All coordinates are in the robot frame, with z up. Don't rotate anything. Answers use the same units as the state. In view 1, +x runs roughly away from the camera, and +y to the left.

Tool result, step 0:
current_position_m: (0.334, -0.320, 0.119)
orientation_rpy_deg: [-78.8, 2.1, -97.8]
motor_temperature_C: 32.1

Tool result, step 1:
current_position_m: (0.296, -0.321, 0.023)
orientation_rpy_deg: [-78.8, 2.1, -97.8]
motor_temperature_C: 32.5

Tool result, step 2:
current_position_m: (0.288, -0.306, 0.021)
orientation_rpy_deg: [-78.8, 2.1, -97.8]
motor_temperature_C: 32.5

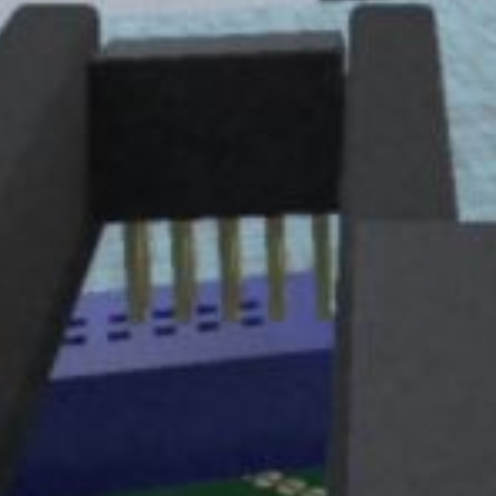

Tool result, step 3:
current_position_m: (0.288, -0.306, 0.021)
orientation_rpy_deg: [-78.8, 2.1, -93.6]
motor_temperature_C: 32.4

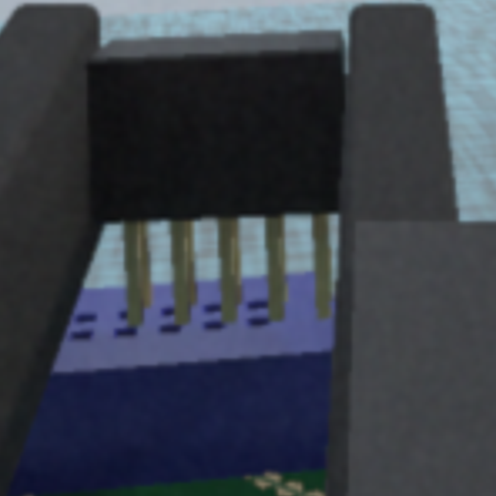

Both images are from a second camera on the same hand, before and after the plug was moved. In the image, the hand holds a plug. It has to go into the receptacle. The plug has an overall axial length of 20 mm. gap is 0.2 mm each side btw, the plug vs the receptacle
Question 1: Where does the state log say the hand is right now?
(0.288, -0.306, 0.021)
